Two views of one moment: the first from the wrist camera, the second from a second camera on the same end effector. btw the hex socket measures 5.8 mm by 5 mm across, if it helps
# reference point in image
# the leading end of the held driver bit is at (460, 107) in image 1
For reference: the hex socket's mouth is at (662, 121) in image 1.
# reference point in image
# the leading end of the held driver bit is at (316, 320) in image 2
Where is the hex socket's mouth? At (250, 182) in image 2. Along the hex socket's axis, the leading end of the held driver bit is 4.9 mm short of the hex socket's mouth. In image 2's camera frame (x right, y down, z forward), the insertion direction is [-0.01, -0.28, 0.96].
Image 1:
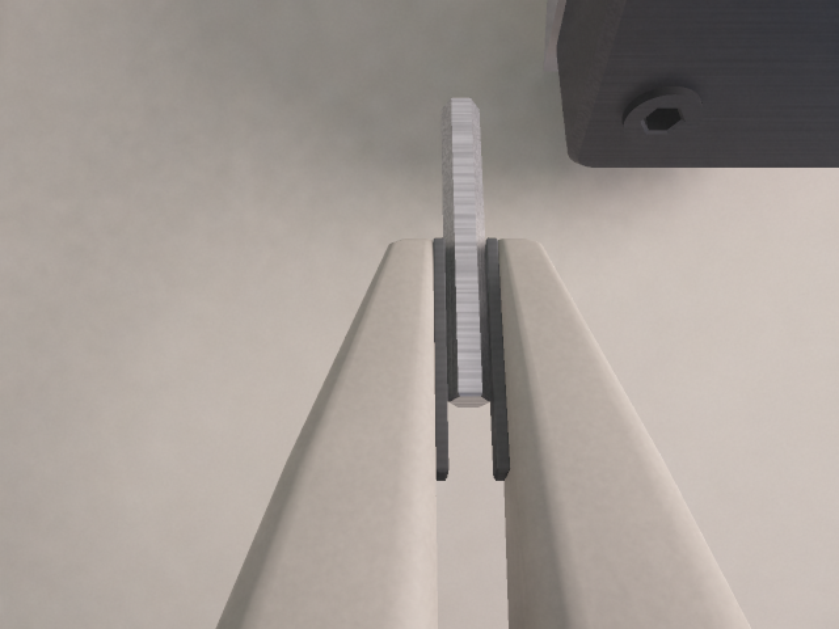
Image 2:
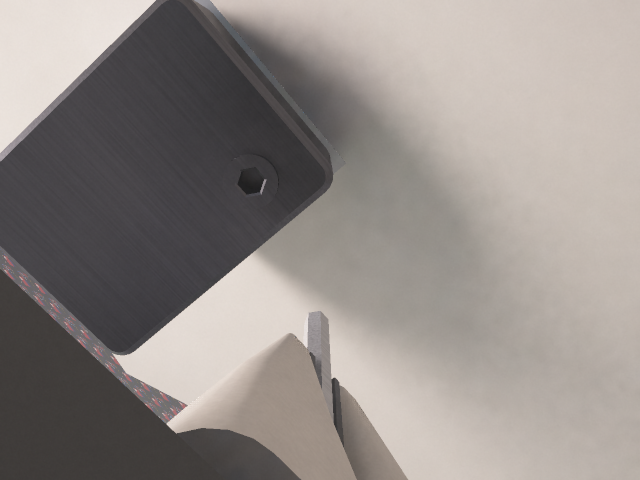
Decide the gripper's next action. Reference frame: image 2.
Shift the held driver bit 19 mm left and 26 mm towards the camera. Then guide it straight in.
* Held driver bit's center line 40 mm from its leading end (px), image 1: (468, 376)
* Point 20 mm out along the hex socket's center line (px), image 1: (683, 232)
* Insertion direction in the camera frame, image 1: [0.00, -0.90, 0.44]
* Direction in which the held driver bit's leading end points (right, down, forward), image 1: [0.00, -0.90, 0.44]
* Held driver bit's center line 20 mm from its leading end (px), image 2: (316, 366)
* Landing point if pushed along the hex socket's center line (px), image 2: (316, 311)
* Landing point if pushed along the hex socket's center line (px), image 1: (459, 81)
